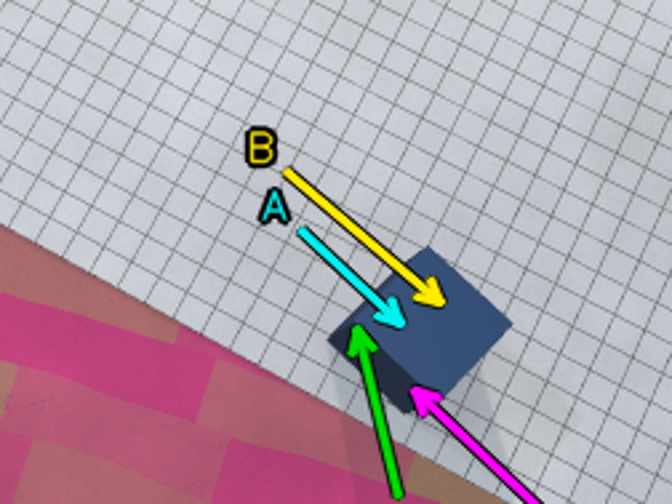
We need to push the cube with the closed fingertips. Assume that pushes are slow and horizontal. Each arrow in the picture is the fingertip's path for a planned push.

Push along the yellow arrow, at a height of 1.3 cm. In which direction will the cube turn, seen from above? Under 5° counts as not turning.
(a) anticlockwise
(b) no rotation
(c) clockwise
c
